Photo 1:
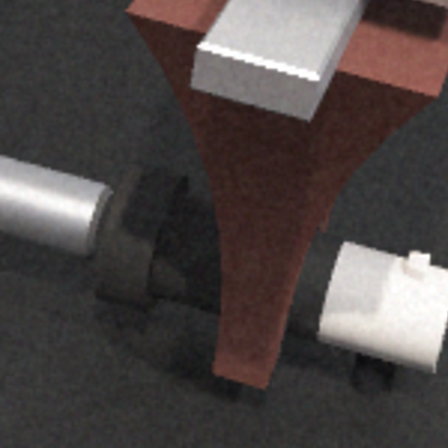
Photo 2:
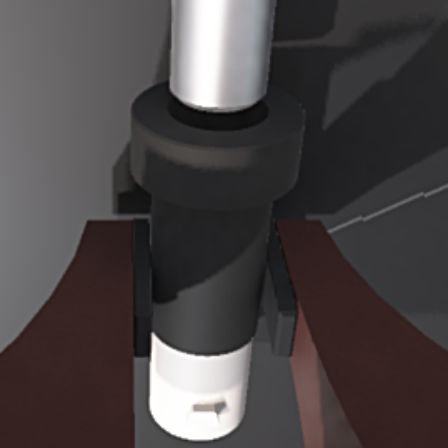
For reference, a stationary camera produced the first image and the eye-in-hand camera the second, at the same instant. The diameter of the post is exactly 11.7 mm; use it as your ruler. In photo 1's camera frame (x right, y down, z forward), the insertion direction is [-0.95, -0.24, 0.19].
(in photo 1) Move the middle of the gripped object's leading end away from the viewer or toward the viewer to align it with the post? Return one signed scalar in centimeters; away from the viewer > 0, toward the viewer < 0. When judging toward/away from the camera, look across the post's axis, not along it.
0.0

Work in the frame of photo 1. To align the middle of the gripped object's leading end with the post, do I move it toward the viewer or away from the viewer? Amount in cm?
0.0 cm

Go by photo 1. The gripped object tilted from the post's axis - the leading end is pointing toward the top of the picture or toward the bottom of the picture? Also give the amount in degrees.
0°

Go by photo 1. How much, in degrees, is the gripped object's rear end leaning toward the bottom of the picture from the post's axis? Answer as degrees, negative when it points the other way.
0

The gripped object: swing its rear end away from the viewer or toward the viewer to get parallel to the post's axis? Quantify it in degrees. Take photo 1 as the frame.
0°
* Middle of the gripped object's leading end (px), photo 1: (116, 229)
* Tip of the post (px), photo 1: (104, 224)
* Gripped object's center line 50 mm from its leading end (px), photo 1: (439, 321)
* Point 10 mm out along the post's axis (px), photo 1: (167, 242)
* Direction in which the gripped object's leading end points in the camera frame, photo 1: [-0.95, -0.25, 0.19]
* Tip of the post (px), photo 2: (217, 95)
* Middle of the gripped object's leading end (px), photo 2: (217, 108)
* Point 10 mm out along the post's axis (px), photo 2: (212, 167)
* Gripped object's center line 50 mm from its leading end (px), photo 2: (197, 399)
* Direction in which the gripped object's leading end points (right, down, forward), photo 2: [0.00, -0.81, -0.58]
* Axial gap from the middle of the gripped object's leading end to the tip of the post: 0.2 cm
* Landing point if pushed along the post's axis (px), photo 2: (218, 93)
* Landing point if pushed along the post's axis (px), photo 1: (104, 226)
